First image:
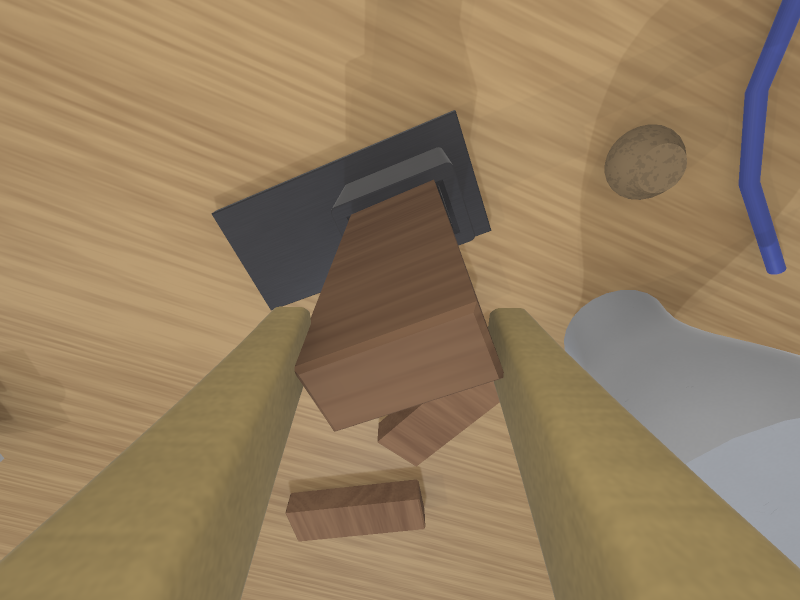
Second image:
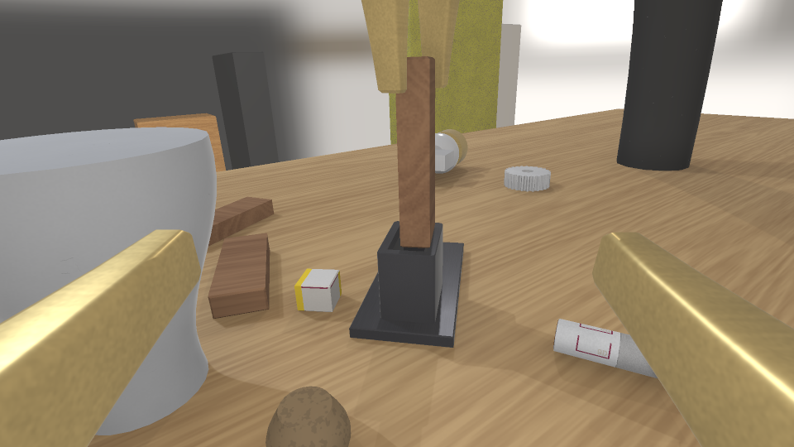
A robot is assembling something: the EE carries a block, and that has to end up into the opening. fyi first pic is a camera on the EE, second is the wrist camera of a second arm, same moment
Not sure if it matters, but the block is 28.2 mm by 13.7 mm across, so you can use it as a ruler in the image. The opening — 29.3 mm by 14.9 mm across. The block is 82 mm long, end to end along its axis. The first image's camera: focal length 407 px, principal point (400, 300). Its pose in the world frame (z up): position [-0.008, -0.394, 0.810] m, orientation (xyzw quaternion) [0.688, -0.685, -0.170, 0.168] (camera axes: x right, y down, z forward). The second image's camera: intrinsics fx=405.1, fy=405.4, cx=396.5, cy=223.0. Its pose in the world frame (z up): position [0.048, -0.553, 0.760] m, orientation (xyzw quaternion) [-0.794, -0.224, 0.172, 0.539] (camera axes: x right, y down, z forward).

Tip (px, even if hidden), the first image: (400, 216)
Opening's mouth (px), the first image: (403, 224)
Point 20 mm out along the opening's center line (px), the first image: (404, 246)
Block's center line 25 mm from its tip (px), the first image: (400, 242)
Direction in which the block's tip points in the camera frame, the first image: [0.00, -0.46, 0.89]
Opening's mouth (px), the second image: (412, 236)
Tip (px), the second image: (418, 236)
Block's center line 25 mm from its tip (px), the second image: (418, 187)
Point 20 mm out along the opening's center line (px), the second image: (411, 197)
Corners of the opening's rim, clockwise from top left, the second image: (403, 225), (430, 226), (423, 249), (391, 248)
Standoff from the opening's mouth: 0 mm
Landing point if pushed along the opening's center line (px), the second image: (418, 236)
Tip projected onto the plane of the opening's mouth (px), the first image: (400, 216)
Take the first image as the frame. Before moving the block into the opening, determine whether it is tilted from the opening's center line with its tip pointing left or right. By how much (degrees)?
0°
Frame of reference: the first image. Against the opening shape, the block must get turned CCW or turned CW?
CW
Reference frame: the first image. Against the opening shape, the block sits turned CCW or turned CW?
CCW
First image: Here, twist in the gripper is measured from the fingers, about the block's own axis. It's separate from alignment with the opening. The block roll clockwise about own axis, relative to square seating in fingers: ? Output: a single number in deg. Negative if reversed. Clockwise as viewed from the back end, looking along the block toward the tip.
-23
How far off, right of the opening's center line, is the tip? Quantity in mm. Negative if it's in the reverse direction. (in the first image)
-1
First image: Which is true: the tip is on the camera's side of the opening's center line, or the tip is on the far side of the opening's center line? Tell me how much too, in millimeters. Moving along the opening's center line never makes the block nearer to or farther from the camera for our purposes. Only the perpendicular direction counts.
3 mm to the camera's side
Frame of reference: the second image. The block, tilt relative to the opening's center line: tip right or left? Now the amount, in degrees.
0°
